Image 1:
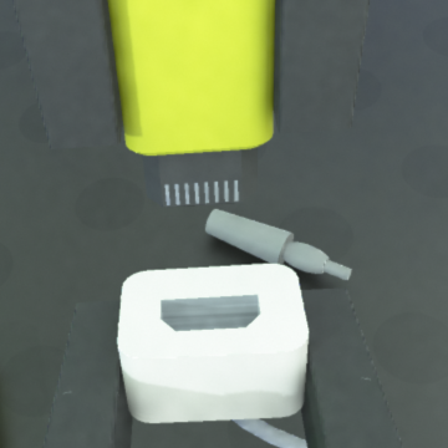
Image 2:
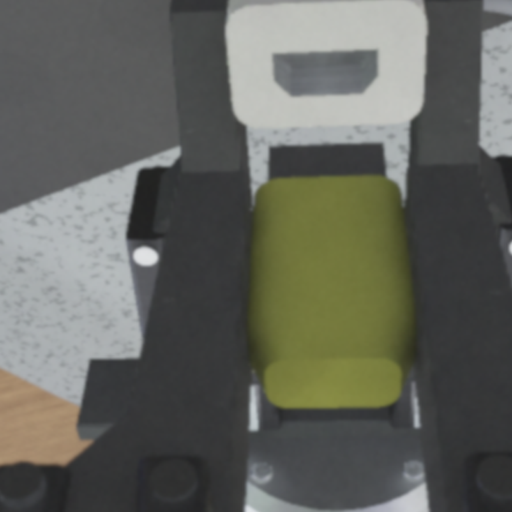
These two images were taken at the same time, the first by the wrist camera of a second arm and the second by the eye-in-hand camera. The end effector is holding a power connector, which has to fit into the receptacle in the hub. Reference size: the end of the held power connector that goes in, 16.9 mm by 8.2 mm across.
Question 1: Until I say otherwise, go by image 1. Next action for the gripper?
It's lined up and straight, so guide it straight in.
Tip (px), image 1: (201, 191)
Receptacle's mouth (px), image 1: (210, 312)
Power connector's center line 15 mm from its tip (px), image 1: (196, 98)
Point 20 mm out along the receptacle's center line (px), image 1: (204, 215)
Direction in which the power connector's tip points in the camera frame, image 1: [0.08, 0.74, 0.67]
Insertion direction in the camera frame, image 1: [0.08, 0.74, 0.67]
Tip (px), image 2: (326, 164)
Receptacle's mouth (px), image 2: (325, 73)
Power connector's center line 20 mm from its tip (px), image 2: (329, 256)
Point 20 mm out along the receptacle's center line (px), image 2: (327, 146)
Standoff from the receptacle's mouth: 24.4 mm
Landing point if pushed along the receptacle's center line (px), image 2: (324, 73)
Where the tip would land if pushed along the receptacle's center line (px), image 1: (208, 313)
